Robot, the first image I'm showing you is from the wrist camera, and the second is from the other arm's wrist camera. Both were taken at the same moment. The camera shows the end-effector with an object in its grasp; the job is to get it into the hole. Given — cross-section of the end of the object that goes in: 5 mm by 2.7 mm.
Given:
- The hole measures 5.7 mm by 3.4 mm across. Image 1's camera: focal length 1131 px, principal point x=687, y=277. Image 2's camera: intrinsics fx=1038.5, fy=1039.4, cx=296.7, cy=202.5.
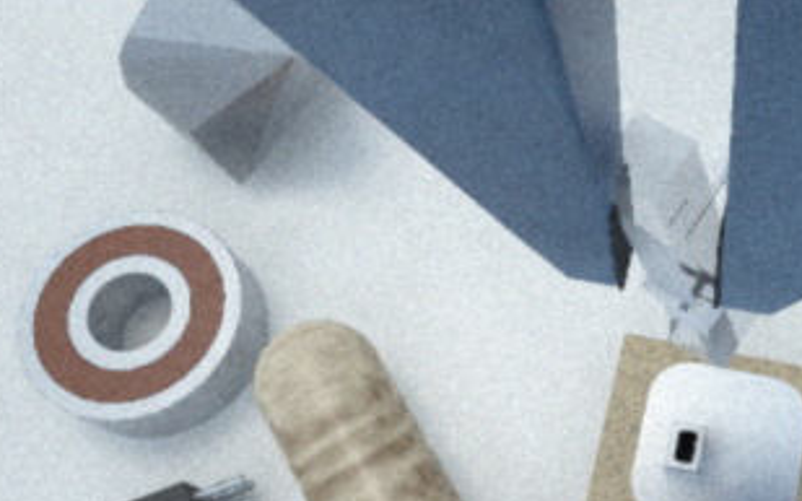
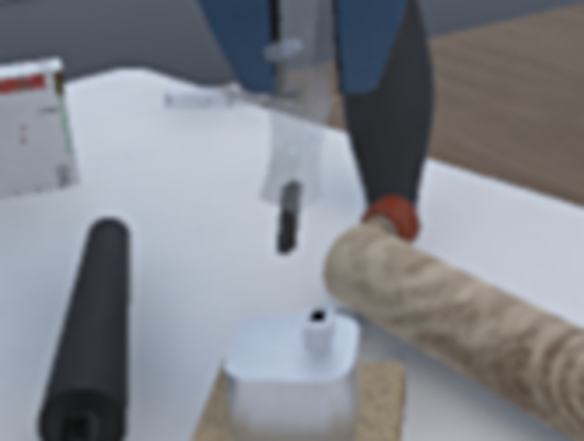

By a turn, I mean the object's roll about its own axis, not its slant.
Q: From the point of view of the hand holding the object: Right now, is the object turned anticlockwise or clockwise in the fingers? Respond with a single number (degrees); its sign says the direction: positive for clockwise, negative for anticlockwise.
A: 22.1
